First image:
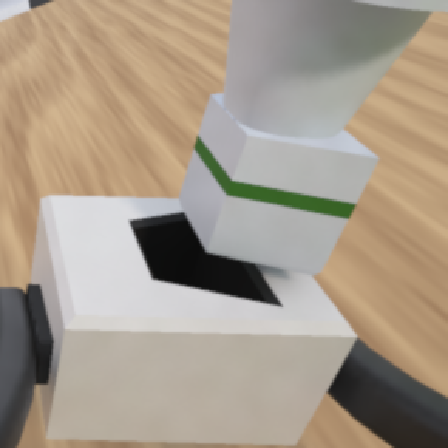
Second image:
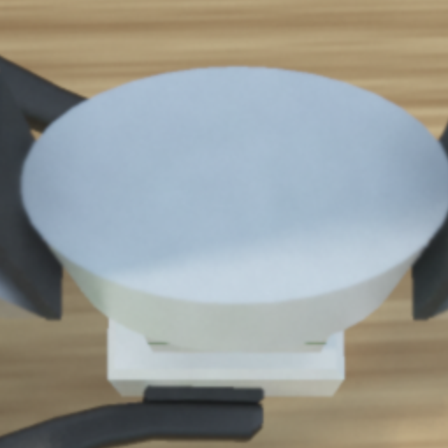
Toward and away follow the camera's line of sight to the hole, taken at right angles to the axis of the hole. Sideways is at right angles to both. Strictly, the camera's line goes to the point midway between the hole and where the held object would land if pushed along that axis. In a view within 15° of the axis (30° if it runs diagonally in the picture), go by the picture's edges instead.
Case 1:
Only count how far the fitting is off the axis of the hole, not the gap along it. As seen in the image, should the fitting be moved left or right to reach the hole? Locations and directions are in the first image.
Left
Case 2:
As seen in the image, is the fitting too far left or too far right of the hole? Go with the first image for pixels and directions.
Too far right
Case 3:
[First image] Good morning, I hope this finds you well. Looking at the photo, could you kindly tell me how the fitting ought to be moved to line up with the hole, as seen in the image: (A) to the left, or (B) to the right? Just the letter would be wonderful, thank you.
A
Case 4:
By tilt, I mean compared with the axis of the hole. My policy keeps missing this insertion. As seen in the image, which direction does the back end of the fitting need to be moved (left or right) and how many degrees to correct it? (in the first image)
Left, 2 degrees
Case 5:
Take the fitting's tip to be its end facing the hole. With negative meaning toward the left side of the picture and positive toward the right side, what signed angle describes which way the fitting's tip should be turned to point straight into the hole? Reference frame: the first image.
+2°
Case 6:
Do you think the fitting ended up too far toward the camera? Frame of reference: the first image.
No
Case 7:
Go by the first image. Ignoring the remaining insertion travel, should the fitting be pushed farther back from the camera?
No.
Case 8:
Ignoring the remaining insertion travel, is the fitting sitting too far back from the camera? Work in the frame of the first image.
Yes.
